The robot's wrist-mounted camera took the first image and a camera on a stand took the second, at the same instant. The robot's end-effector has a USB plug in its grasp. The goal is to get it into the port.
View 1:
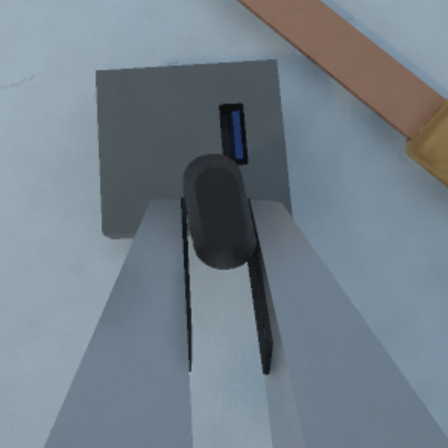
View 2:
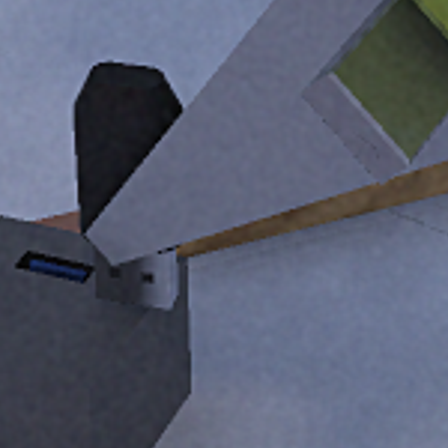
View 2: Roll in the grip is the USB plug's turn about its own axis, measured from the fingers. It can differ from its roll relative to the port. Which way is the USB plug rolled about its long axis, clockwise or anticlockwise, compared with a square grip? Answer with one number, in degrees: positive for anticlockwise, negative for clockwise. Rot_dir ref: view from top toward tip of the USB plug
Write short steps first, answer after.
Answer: Across its tip, its midline runs from [100, 290] to [174, 301]
Square in the fingers, that would run from [103, 286] to [171, 306]
So it's rolled about 11° anticlockwise
Final answer: 11
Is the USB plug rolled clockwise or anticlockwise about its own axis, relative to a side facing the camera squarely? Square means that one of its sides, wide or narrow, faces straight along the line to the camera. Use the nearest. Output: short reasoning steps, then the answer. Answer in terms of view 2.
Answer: Across its tip, its midline runs from [100, 290] to [174, 301]
Square to the camera, that would run from [98, 298] to [176, 294]
So it's rolled about 18° clockwise
Final answer: clockwise
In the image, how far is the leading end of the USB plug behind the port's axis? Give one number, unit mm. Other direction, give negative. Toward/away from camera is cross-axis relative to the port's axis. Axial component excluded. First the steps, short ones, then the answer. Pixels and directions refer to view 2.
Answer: Tip at [137, 296], port at [55, 266]
Gap along the axis ≈ 2.7 mm
Pushed straight in, it lands at [137, 310]
Its miss has a component of 48.3 px toward the viewer
Scale that way ≈ 3.75 px/mm
Offset = 48.3 / 3.75 = 12.9 mm
Final answer: -12.9
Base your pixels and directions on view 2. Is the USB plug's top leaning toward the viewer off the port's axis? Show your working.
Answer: Tip at [137, 296]
30 mm back along its center line: [129, 136]
If it were straight, that would be at [129, 132]
The difference has a component of 3.7 px toward the viewer
At about 3.63 px/mm, that's 3.7 / 3.63 = 1.0 mm
Its top leans asin(1.0 / 30) = 2° that way, so its tip points away from the viewer
Final answer: yes
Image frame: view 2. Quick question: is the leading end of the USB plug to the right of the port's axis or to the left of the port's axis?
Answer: right
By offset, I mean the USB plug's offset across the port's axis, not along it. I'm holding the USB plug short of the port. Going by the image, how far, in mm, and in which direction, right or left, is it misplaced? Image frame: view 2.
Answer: 12.5 mm, right
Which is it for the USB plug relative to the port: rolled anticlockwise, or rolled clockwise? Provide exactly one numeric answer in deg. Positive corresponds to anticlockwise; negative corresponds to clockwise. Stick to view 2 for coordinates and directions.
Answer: 7
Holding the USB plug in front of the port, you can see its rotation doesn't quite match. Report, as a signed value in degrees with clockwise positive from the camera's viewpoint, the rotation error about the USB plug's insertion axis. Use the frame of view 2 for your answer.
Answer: -7 degrees
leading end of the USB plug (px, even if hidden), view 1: [211, 221]
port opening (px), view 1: [233, 134]
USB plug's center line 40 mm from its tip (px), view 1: [220, 208]
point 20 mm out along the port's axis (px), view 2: [49, 160]
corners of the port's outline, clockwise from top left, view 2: [26, 250], [97, 266], [84, 283], [13, 267]
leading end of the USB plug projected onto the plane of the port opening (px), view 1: [210, 222]
